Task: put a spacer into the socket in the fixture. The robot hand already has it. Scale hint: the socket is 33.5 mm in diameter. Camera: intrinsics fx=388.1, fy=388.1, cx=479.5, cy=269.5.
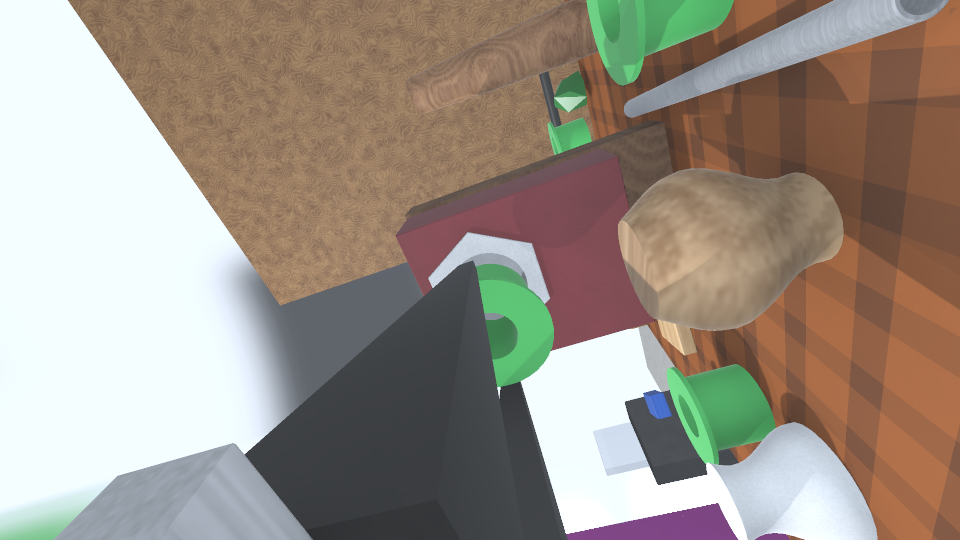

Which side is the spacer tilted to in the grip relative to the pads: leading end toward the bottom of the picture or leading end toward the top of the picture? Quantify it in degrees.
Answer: 0 degrees

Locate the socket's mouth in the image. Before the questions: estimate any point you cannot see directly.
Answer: [489, 288]

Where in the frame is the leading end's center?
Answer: [490, 300]

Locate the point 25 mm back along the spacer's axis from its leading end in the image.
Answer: [490, 333]

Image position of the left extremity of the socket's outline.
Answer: [451, 288]

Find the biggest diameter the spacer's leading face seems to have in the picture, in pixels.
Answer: 78 px

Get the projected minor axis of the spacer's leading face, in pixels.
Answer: 69 px

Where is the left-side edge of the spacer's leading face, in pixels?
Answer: [451, 299]

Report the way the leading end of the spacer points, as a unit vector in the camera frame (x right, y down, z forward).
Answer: [0.03, -0.39, 0.92]

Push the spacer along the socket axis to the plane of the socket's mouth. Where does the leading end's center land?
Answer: [490, 288]

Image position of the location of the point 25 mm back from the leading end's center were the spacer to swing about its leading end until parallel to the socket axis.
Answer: [490, 332]
